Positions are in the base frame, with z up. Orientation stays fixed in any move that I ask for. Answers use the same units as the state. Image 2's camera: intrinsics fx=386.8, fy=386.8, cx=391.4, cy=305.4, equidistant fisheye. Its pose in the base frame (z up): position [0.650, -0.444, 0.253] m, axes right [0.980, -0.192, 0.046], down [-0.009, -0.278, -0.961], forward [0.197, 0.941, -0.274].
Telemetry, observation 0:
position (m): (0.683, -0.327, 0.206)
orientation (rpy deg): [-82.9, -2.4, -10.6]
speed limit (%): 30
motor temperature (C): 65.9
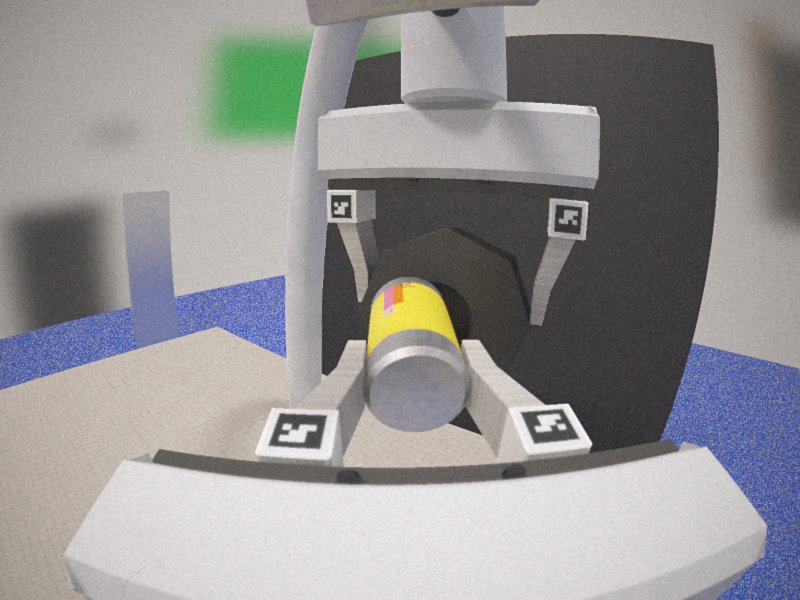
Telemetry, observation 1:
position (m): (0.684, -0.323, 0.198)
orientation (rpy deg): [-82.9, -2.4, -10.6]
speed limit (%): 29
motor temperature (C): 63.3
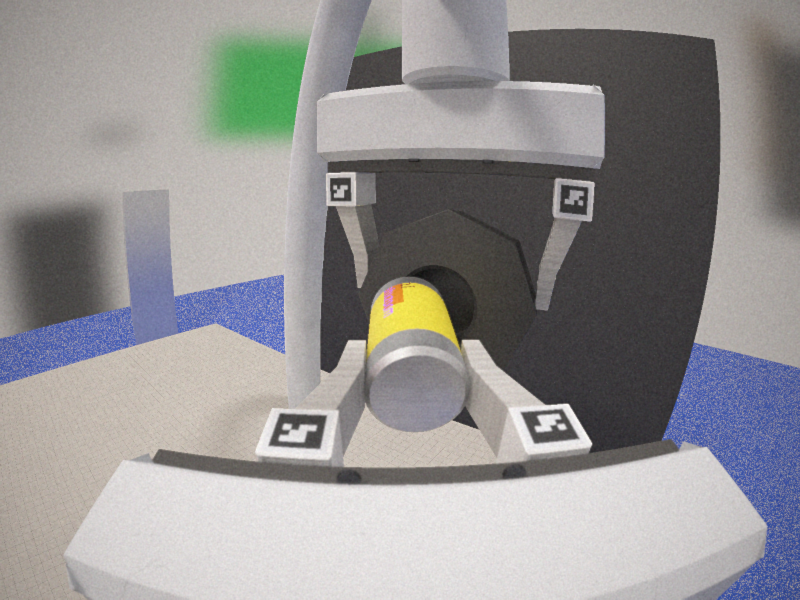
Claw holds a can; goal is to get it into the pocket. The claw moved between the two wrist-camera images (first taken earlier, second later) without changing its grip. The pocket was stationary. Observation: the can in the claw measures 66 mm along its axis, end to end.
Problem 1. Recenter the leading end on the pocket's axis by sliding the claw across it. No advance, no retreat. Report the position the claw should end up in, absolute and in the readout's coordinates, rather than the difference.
(0.693, -0.329, 0.199)
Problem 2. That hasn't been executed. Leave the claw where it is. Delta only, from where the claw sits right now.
(0.000, 0.000, 0.000)
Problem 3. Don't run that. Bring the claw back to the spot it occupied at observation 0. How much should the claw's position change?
(-0.001, -0.004, 0.008)
